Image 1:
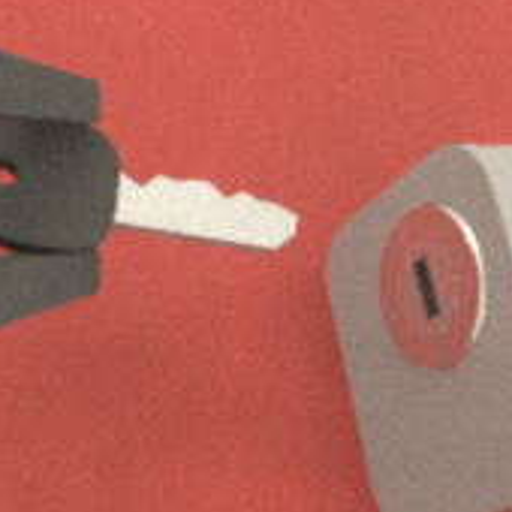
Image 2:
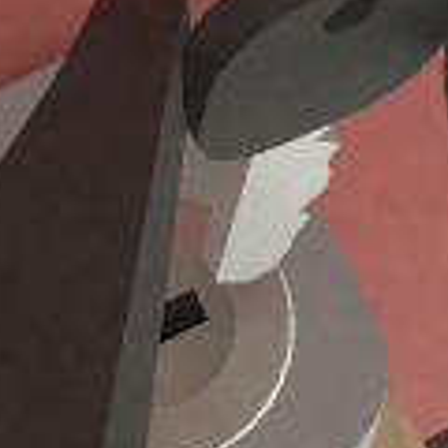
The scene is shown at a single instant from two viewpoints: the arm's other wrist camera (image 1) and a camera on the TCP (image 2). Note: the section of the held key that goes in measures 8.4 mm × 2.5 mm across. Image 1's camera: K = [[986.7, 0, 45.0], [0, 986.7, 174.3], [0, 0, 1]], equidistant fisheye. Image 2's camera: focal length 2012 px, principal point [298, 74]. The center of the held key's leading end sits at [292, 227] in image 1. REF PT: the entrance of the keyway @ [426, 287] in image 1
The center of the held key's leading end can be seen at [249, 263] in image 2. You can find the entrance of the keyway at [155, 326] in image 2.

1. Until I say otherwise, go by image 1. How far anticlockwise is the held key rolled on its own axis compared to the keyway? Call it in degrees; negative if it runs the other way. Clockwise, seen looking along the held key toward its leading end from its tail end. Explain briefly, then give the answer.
Across its leading end, its midline runs from [292, 235] to [292, 219]
Matched to the keyway, that would run from [292, 236] to [292, 219]
So it's rolled about 1° anticlockwise
So: 1
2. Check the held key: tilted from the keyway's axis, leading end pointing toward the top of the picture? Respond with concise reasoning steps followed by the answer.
Leading end at [292, 227]
30 mm back along its center line: [75, 190]
If it were straight, that would be at [84, 232]
The difference has a component of 46.4 px toward the top of the picture
At about 7.83 px/mm, that's 46.4 / 7.83 = 5.9 mm
Its tail end leans asin(5.9 / 30) = 11° that way, so its leading end points toward the bottom of the picture
So: no
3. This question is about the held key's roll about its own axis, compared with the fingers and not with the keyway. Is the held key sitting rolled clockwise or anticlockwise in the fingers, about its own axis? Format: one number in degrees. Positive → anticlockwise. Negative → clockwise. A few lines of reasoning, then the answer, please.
Across its leading end, its midline runs from [292, 235] to [292, 219]
Square in the fingers, that would run from [291, 236] to [294, 218]
So it's rolled about 29° anticlockwise
So: 29
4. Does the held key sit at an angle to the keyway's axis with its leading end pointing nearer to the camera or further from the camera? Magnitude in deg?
nearer, 14 degrees
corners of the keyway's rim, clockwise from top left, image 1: [412, 262], [424, 254], [440, 313], [427, 320]
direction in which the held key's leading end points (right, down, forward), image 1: [0.98, 0.17, 0.04]
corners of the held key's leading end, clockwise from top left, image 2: [228, 256], [256, 244], [271, 270], [243, 282]
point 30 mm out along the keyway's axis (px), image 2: [122, 267]
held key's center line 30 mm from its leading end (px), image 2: [311, 72]
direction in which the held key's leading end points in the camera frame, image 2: [-0.16, 0.50, 0.85]
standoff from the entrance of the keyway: 22.6 mm
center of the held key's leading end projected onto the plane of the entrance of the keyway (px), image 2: [259, 308]
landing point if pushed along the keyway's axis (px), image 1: [421, 223]
